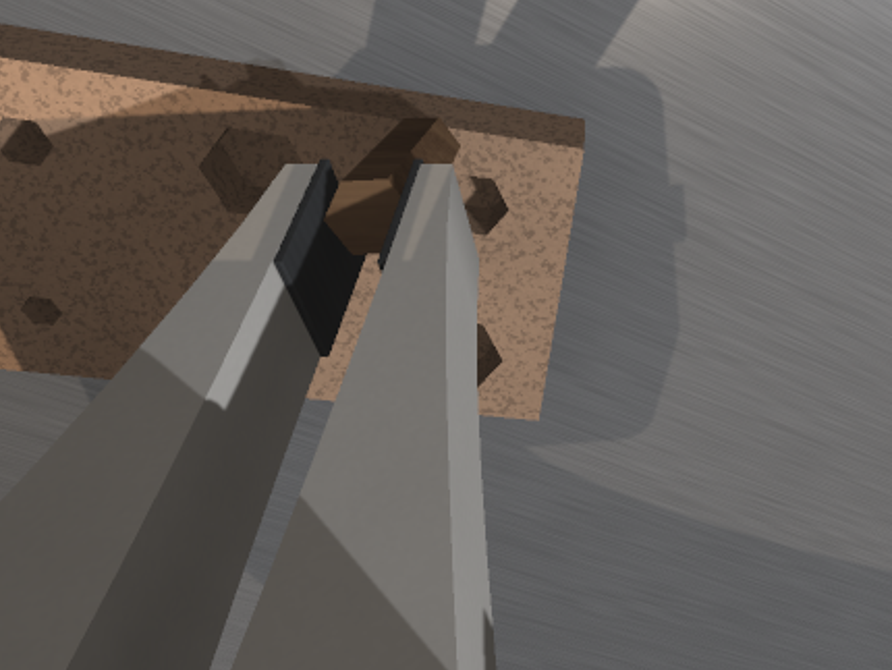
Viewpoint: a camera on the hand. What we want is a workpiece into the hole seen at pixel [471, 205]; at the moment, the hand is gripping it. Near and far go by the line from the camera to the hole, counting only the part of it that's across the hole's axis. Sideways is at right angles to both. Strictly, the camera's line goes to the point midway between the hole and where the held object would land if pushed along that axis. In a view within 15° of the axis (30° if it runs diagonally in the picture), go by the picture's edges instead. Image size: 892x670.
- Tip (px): [425, 147]
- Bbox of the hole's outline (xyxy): [435, 174, 507, 234]
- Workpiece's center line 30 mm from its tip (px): [380, 203]
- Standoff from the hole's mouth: 2.4 mm
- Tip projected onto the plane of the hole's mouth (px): [427, 141]
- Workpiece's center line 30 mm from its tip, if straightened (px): [389, 238]
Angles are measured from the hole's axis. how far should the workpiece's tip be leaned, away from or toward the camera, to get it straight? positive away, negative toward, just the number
-8.5°
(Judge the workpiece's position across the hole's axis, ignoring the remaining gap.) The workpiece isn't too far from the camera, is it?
No, it isn't.
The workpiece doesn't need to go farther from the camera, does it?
Yes, it does.
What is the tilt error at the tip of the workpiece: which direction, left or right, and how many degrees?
Right, 4.4°
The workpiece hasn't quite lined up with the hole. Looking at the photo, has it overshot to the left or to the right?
It has overshot to the left.
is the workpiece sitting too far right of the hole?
no
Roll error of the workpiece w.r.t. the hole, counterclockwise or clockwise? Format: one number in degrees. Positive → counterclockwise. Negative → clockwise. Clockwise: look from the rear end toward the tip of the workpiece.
+13.1
